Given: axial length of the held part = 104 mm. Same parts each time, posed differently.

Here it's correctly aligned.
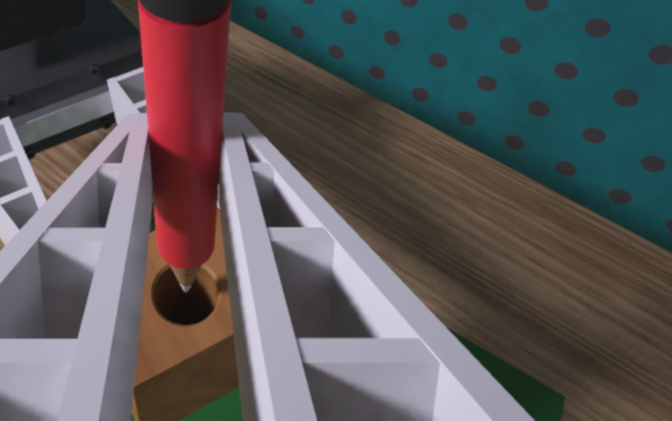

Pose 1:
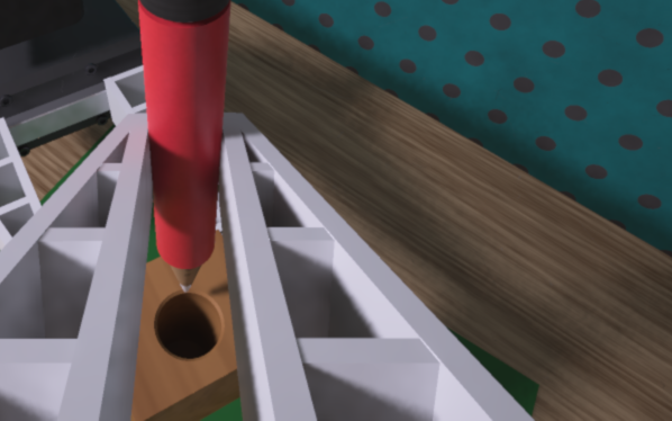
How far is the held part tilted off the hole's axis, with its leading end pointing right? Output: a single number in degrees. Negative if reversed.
2.6

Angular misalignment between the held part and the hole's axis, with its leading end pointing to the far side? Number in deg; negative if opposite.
-4.4

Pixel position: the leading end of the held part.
(186, 289)

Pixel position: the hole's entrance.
(189, 324)

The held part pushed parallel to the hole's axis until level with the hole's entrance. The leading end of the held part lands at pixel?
(185, 297)

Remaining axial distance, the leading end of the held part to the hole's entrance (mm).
6 mm
